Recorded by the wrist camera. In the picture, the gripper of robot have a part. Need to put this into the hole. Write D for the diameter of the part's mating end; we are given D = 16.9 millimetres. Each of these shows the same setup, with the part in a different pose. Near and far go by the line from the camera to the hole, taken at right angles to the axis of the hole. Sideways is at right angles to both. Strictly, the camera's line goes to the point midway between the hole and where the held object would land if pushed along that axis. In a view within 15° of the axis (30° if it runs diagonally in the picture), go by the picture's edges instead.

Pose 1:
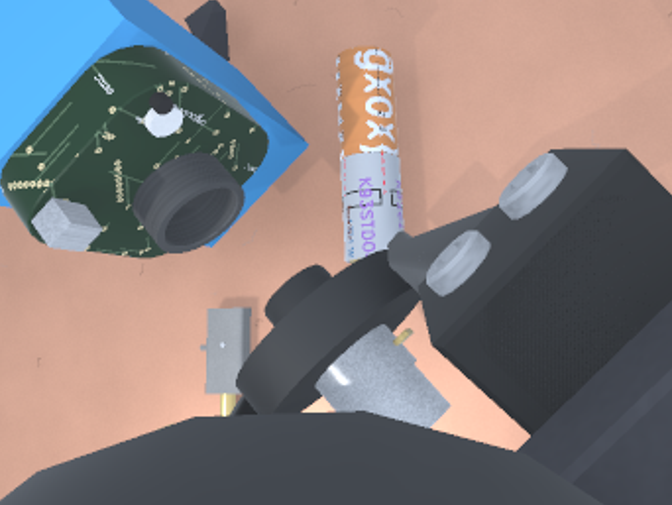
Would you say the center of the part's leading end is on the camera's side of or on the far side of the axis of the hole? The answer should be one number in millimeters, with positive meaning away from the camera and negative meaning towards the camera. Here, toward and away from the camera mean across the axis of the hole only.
-2.1

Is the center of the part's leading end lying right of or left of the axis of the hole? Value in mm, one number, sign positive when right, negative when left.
5.5
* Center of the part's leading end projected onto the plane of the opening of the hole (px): (219, 201)
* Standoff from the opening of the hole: 29.3 mm

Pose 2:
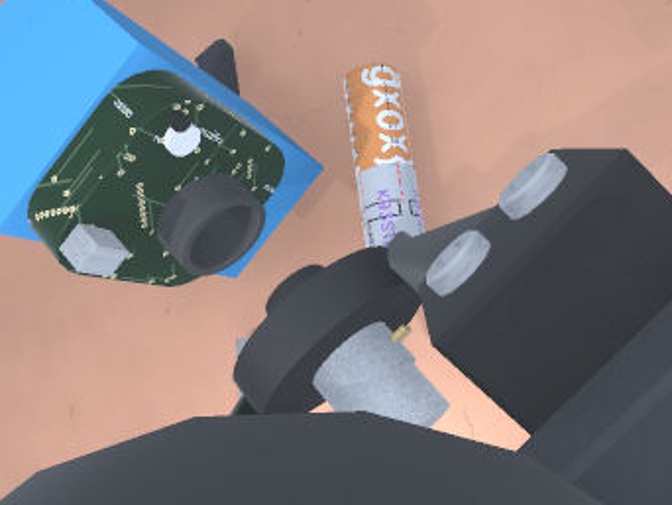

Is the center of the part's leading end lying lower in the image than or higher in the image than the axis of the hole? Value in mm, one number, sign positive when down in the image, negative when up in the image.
-2.8
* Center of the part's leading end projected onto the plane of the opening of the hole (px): (234, 229)
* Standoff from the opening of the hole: 22.6 mm

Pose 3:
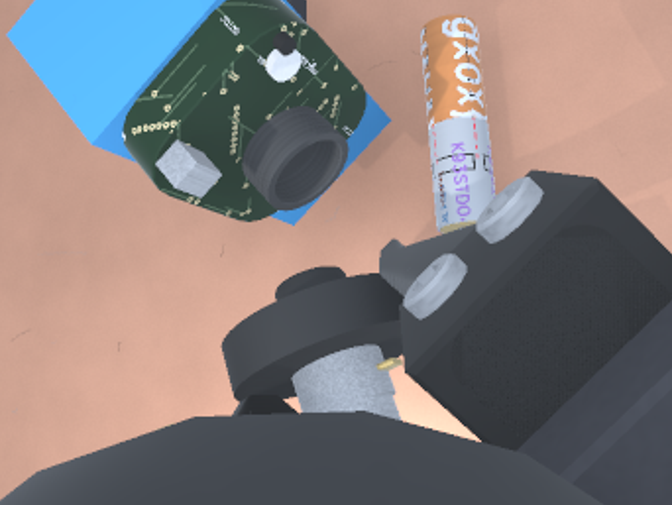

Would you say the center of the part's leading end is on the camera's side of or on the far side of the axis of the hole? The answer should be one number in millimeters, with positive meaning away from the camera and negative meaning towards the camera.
3.3

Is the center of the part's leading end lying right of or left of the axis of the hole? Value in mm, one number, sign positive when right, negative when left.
-17.2
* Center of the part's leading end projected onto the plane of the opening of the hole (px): (260, 225)
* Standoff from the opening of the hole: 19.7 mm

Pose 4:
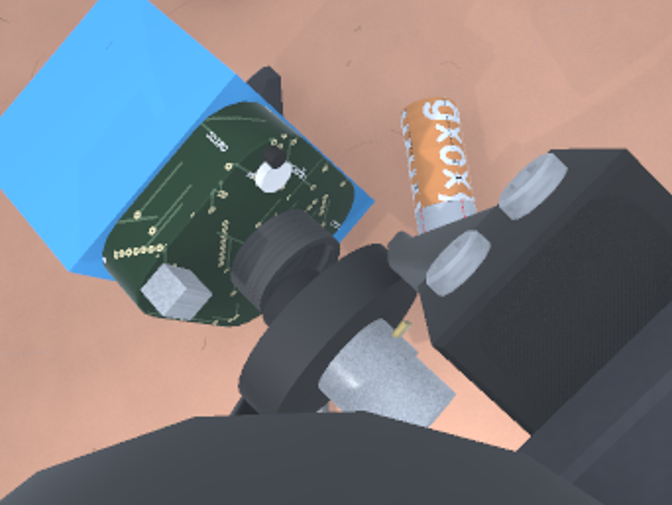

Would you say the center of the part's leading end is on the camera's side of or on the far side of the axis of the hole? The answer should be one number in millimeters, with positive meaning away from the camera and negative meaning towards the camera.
0.0

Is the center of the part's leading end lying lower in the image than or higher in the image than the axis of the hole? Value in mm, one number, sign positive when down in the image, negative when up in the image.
4.4
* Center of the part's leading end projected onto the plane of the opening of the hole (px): (288, 291)
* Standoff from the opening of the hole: 0.7 mm

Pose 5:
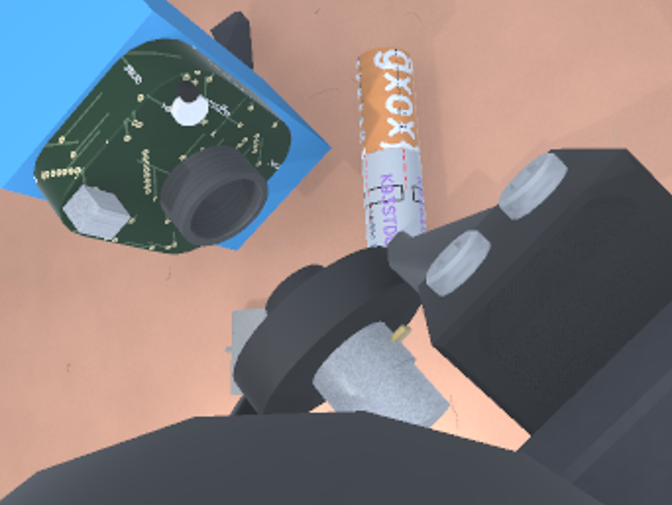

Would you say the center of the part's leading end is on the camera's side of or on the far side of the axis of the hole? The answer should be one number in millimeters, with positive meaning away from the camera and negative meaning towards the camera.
0.0

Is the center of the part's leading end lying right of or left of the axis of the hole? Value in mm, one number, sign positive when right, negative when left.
0.0
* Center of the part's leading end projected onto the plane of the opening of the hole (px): (227, 210)
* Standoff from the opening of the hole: 27.6 mm

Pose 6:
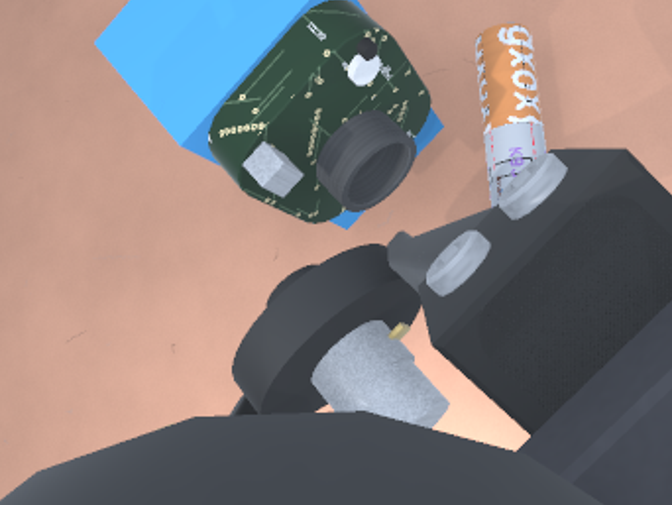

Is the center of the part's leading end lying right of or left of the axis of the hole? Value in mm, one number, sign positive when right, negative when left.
-33.3
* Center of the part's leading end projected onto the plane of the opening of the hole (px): (273, 262)
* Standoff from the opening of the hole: 9.2 mm

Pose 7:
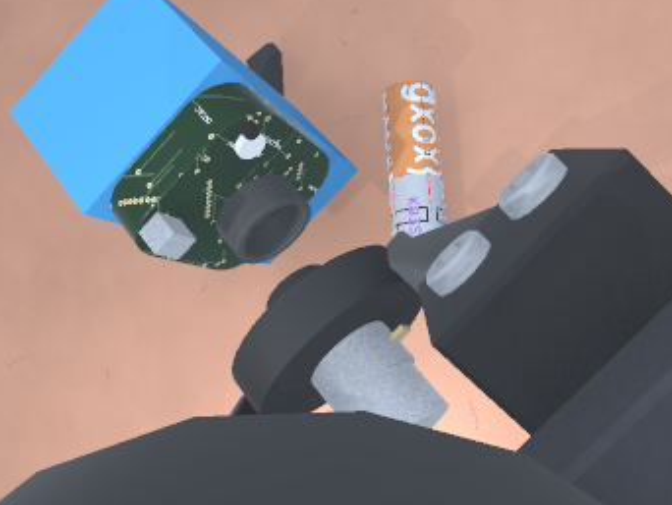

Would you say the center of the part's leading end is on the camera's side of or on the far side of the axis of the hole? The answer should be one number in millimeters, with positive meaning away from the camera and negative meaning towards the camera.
-16.9

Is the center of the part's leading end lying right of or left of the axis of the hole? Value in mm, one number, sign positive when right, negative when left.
-5.4
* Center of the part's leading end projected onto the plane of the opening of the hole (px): (237, 220)
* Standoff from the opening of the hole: 23.9 mm

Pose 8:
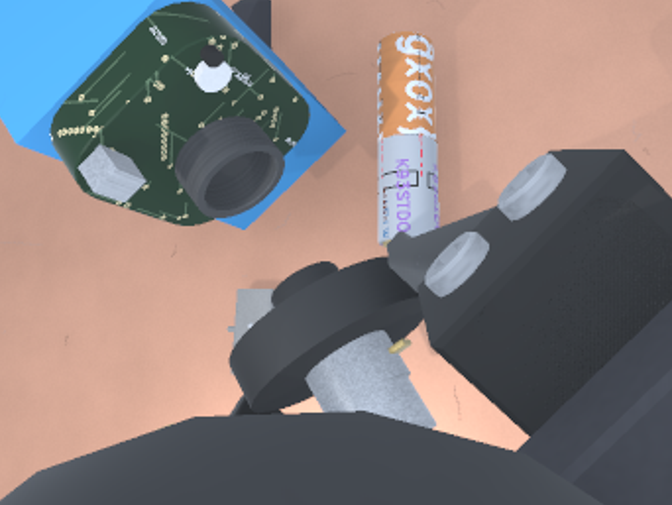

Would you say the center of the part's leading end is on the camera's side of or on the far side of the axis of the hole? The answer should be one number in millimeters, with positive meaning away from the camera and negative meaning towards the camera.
3.1

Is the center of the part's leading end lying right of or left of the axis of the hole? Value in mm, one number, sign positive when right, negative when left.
-3.0
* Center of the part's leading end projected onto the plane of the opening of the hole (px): (236, 195)
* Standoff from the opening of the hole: 29.0 mm
